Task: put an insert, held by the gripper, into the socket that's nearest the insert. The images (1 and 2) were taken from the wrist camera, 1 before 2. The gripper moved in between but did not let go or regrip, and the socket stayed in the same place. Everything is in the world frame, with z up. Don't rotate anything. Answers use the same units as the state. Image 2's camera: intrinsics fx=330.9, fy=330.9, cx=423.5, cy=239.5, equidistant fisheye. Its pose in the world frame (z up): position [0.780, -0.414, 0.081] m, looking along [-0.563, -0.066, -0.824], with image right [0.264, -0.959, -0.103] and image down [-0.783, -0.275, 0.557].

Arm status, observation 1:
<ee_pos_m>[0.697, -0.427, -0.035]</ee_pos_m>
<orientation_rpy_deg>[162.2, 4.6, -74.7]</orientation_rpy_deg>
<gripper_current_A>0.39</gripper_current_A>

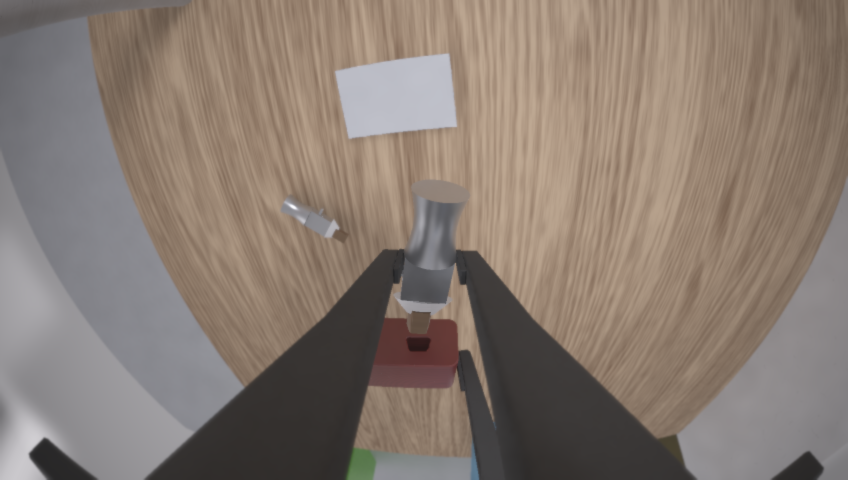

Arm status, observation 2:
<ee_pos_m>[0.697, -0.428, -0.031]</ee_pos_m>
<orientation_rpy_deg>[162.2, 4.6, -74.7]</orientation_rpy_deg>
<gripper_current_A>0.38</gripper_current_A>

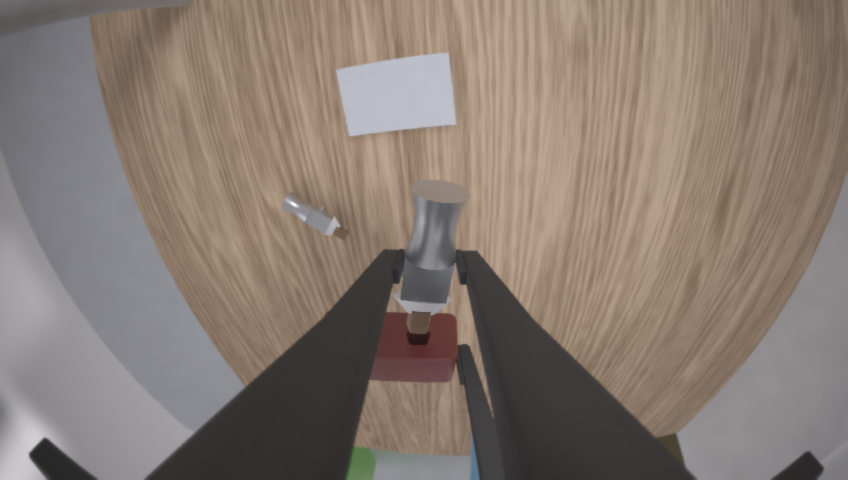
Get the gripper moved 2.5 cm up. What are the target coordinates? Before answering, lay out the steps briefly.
Now at [0.697, -0.428, -0.031]
Move by [0.000, 0.000, 0.025]
x: 0.697 + 0.000 = 0.697
y: -0.428 + 0.000 = -0.428
z: -0.031 + 0.025 = -0.006
Final answer: [0.697, -0.428, -0.006]
